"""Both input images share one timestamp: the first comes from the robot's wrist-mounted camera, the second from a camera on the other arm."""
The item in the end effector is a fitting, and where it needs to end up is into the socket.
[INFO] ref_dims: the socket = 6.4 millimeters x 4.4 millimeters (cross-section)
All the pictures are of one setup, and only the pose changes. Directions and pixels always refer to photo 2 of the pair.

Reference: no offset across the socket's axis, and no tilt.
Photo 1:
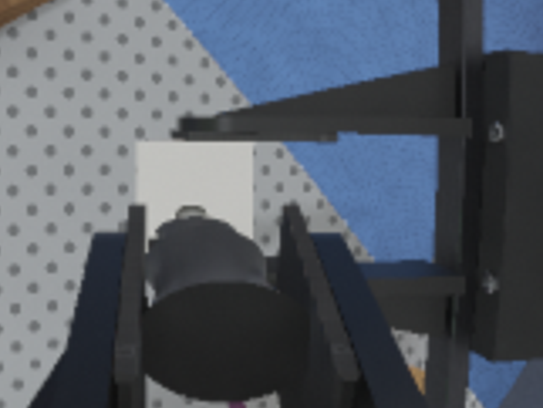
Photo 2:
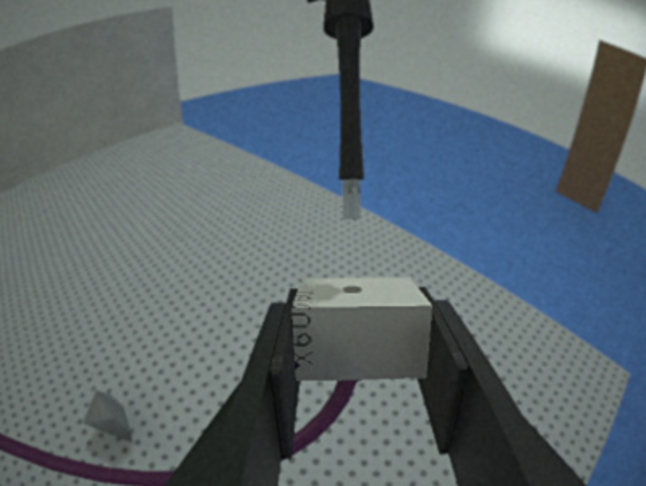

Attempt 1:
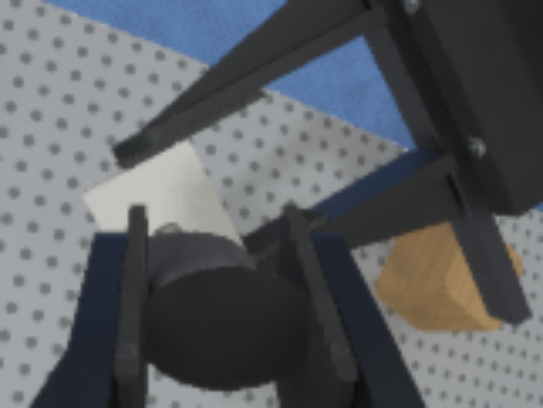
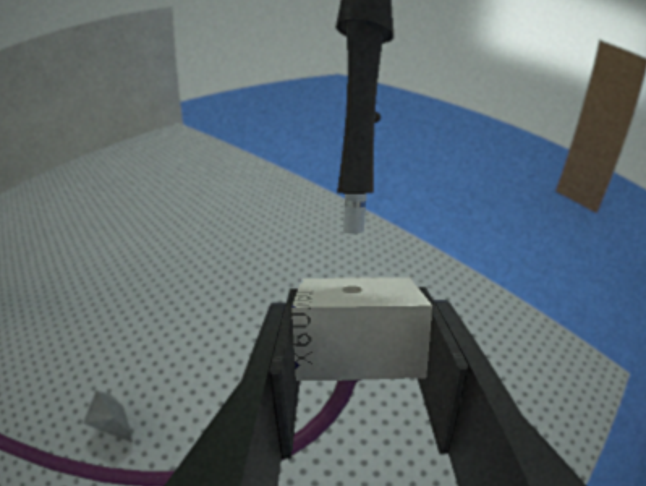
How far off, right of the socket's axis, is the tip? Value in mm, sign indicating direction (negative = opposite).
0.4
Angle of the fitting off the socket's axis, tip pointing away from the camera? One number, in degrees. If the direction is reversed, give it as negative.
3
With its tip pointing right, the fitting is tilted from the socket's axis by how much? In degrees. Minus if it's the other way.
-4
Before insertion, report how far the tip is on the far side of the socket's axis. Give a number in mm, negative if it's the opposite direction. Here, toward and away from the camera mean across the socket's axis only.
-1.6
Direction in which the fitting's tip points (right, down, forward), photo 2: [-0.05, 0.93, 0.37]

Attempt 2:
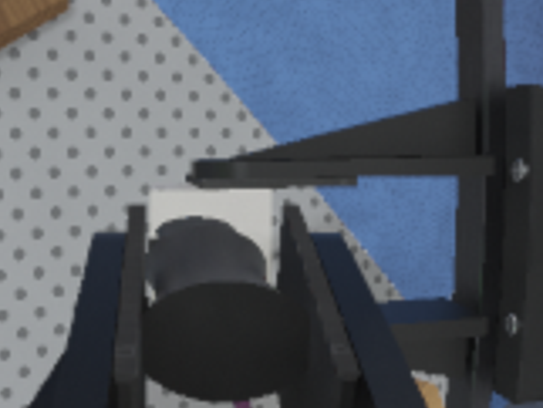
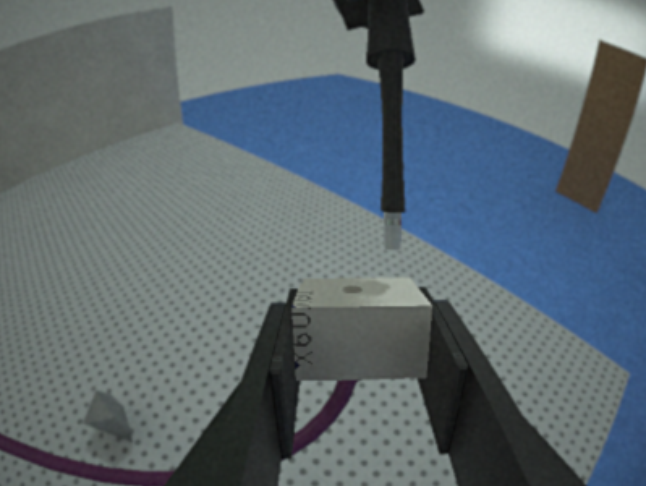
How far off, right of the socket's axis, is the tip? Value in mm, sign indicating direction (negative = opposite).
9.0
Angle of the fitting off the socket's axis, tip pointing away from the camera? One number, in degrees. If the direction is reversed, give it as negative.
0
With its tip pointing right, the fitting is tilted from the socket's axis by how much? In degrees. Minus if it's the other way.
0
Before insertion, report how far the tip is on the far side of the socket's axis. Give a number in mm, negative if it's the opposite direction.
3.8
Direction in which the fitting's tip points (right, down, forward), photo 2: [0.02, 0.95, 0.31]

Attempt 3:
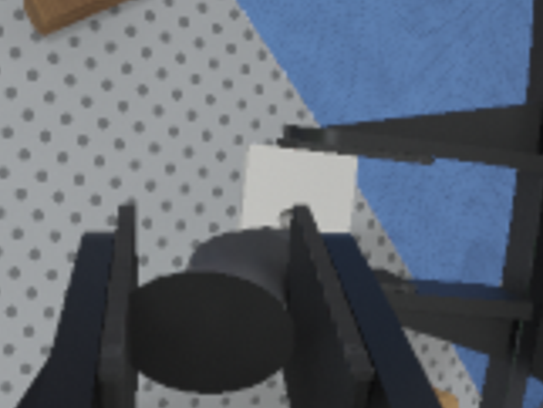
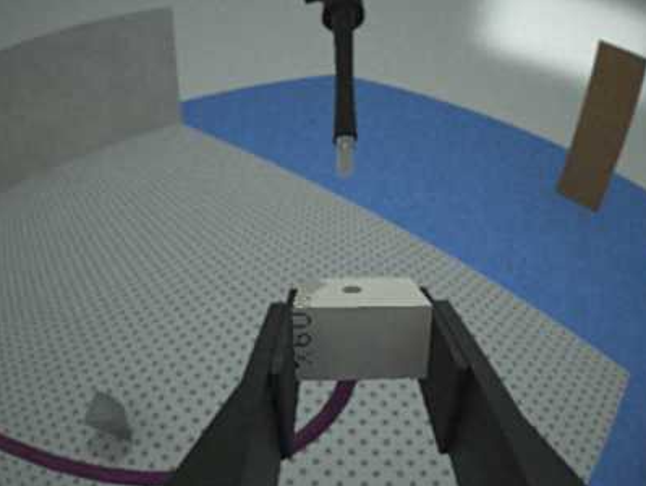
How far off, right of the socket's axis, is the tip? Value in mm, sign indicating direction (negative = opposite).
-1.3
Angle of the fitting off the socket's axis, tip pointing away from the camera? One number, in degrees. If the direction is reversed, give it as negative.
-10
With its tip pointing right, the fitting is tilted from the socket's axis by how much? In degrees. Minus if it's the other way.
0
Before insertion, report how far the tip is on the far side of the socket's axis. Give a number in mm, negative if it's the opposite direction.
6.5
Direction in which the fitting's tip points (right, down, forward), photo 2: [0.01, 0.99, 0.15]

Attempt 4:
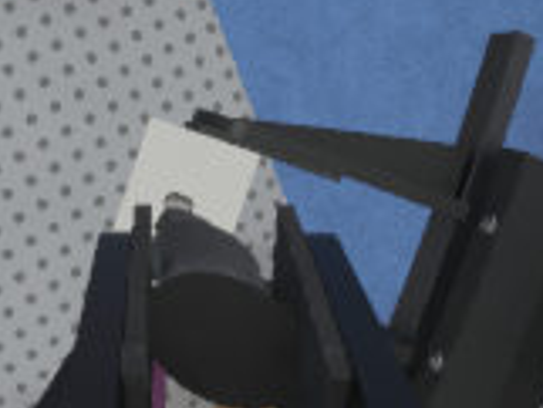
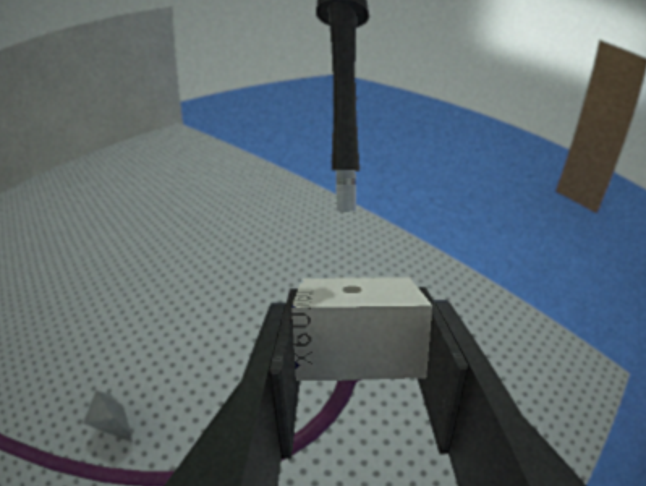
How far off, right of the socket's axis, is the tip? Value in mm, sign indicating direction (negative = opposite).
-1.1
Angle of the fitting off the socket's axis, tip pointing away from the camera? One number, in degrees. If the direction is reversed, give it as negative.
0
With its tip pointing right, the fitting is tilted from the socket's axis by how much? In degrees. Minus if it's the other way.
0
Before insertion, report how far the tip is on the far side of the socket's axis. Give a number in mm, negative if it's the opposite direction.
-3.3
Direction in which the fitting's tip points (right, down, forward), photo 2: [0.02, 0.95, 0.31]
